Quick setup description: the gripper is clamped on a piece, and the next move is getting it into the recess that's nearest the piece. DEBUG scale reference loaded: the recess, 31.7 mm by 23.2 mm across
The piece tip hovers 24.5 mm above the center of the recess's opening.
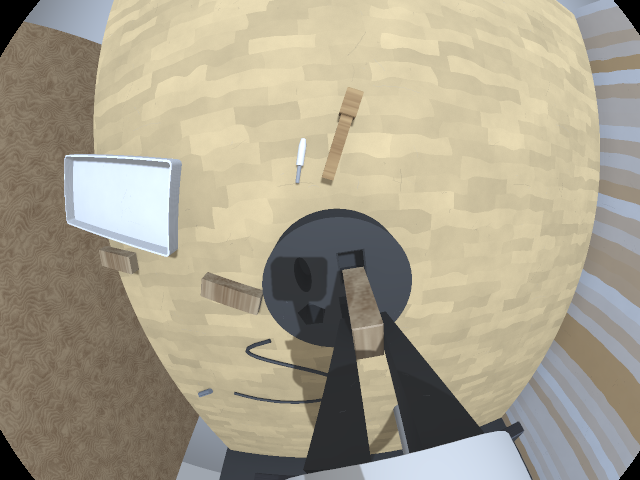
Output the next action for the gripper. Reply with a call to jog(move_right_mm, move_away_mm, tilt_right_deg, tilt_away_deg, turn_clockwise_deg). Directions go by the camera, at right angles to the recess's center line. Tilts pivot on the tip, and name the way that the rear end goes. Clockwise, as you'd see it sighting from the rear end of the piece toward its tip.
jog(1.2, -0.8, 0, 0, 0)
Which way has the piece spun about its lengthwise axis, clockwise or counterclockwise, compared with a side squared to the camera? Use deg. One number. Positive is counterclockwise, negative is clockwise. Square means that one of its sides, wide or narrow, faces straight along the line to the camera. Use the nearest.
-6
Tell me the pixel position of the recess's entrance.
(352, 267)
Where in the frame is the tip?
(354, 281)
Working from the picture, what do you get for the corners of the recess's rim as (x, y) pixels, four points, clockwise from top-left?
(337, 254), (362, 250), (366, 280), (342, 284)
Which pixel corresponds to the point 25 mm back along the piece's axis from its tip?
(358, 297)
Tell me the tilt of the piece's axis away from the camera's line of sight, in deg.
30
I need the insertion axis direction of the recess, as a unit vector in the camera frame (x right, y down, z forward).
[-0.01, -0.33, 0.94]
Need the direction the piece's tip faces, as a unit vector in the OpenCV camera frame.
[-0.01, -0.33, 0.94]
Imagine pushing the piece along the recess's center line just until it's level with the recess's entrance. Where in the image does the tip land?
(351, 269)
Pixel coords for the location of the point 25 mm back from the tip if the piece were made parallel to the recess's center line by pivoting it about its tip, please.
(358, 297)
